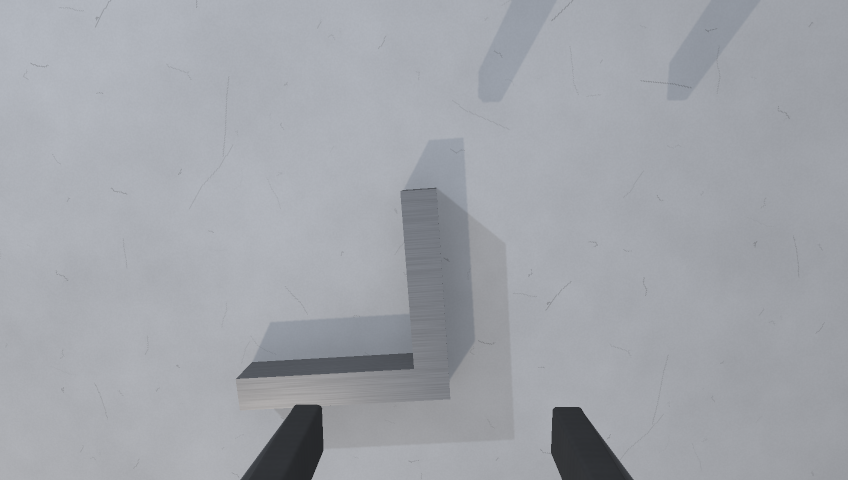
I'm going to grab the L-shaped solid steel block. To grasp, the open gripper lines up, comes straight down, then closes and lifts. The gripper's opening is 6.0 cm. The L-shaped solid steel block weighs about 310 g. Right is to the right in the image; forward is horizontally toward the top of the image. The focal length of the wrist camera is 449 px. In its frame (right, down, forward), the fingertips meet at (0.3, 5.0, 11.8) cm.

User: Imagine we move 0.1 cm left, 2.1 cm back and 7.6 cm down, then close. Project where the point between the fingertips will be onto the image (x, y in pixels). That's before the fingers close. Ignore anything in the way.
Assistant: (432, 376)

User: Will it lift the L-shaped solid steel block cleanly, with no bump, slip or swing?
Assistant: No.

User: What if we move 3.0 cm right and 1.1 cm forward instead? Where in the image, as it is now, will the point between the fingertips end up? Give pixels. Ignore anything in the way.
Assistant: (551, 392)

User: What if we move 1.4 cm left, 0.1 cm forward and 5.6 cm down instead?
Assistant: (399, 344)

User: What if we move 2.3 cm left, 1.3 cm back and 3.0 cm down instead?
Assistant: (368, 415)
